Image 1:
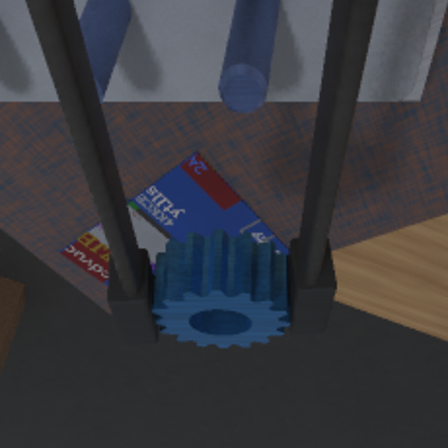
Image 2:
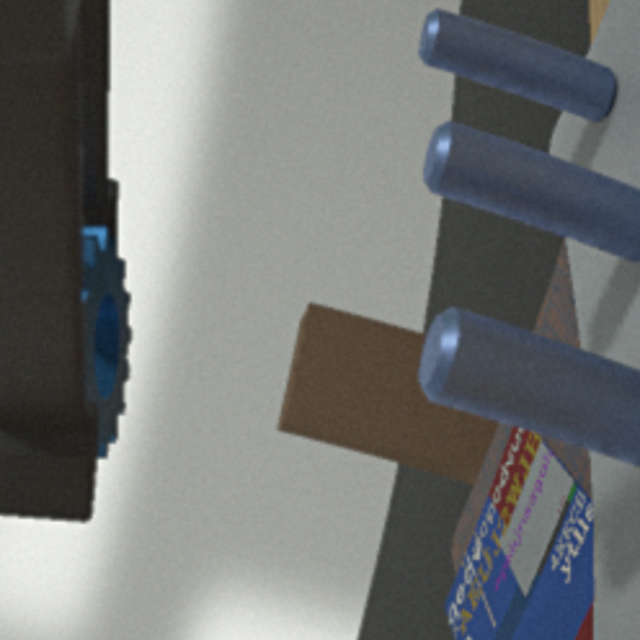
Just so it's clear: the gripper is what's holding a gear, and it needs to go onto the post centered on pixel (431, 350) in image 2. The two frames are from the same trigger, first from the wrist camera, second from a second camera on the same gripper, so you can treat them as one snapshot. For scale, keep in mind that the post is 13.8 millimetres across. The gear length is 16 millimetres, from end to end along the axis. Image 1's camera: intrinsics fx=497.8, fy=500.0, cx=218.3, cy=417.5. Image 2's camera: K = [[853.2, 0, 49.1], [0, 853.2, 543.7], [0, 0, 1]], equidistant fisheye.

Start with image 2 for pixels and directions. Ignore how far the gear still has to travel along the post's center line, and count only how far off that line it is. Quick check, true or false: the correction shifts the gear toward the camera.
True

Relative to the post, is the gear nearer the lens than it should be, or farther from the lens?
Farther

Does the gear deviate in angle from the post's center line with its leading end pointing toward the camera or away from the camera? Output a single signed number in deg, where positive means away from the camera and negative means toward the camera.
-6

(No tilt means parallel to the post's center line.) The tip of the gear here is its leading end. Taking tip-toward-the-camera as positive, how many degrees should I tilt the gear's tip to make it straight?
-6 degrees

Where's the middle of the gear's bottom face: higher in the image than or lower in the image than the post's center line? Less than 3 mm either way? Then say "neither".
lower

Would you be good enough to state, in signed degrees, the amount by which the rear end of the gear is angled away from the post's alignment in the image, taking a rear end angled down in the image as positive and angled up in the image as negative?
+10°

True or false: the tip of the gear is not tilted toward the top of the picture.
False
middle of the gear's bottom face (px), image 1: (222, 269)
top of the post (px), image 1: (242, 93)
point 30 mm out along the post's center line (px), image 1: (228, 170)
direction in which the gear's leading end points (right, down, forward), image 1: [0.04, -0.97, 0.22]
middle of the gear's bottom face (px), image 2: (107, 345)
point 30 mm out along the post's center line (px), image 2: (226, 296)
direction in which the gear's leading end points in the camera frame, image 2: [0.95, 0.09, -0.29]
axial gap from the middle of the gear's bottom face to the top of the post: 46.7 mm
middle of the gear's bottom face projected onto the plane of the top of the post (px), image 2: (394, 417)
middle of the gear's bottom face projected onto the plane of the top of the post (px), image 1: (242, 150)
